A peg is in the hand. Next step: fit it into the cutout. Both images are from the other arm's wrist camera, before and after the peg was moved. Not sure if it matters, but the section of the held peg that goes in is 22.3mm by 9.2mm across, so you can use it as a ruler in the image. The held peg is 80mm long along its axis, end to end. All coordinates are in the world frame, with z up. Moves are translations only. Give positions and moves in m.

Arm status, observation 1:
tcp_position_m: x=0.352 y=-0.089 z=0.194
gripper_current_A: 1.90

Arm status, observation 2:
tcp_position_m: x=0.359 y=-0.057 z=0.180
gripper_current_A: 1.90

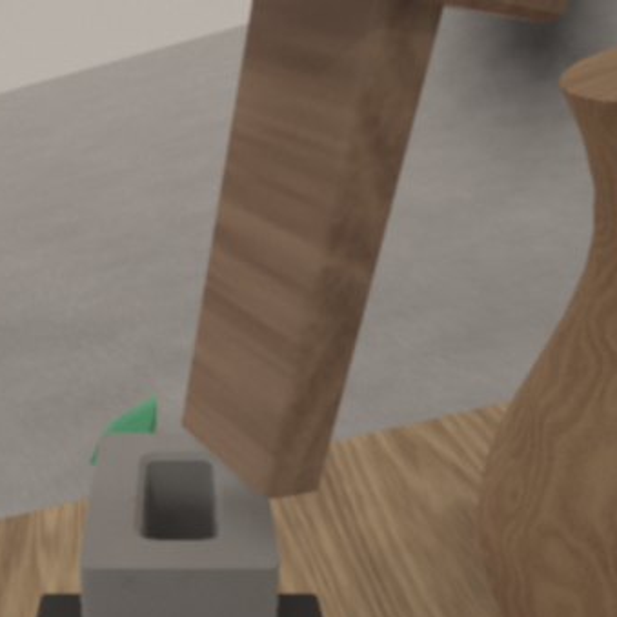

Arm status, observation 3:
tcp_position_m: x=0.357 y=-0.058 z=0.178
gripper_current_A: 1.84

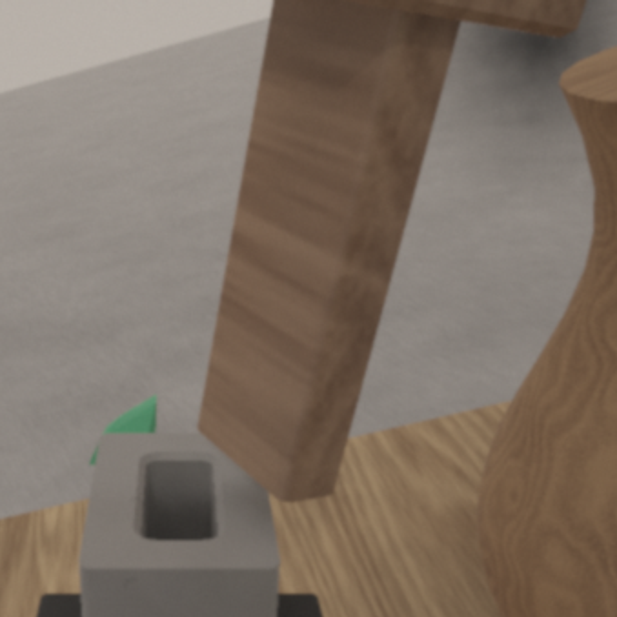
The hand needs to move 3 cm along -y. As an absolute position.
x=0.357 y=-0.088 z=0.178

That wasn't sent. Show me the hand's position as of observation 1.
x=0.352 y=-0.089 z=0.194
